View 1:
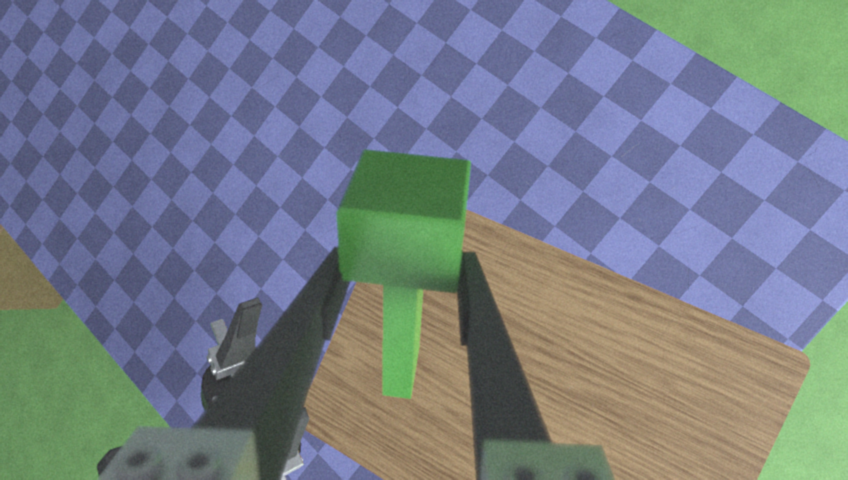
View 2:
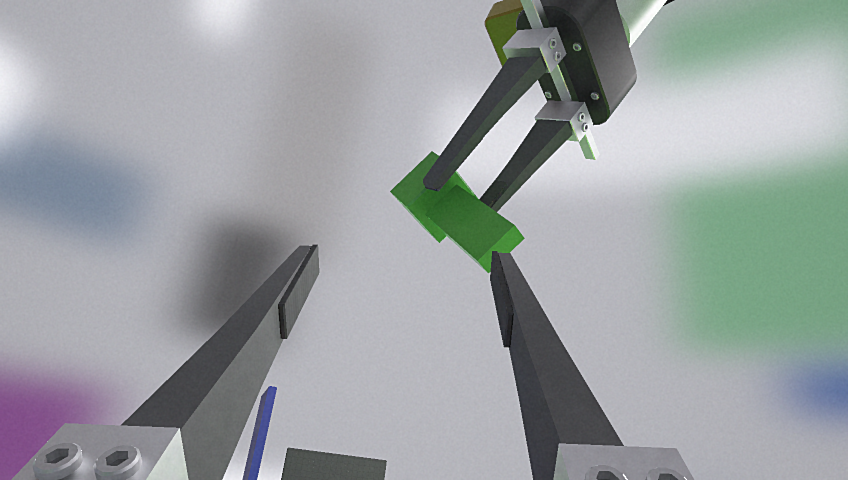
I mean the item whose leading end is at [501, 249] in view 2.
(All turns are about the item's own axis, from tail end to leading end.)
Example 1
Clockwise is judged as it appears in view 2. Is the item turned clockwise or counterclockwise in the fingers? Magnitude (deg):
counterclockwise, 5 degrees

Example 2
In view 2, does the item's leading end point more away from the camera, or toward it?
toward

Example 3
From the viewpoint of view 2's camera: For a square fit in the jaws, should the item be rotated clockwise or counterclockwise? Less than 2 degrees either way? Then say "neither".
clockwise
